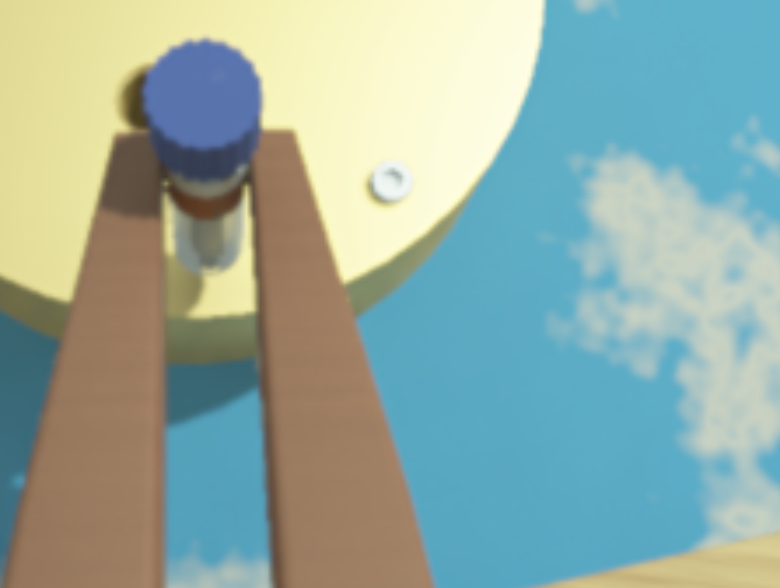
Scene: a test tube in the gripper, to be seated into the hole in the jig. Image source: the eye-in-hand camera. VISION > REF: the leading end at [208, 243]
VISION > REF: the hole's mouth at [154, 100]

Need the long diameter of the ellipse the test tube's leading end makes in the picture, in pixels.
63 px

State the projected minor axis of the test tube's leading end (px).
60 px

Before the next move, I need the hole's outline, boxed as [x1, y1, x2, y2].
[119, 68, 189, 132]

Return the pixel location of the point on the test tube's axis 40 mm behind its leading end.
[205, 128]

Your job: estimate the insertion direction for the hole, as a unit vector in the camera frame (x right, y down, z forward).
[-0.09, 0.26, 0.96]

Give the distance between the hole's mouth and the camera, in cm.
19.0 cm

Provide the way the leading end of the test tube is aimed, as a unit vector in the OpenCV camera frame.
[-0.09, 0.26, 0.96]

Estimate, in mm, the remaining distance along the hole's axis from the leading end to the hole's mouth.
8.1 mm

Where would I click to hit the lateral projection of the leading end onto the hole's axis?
[151, 76]

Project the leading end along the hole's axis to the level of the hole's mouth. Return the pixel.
[209, 261]

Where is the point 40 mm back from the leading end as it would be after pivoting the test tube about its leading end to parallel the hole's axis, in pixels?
[205, 128]

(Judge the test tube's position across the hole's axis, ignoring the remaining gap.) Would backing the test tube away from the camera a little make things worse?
No

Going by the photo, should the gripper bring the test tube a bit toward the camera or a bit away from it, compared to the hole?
A bit away from the camera, 22.5 mm.
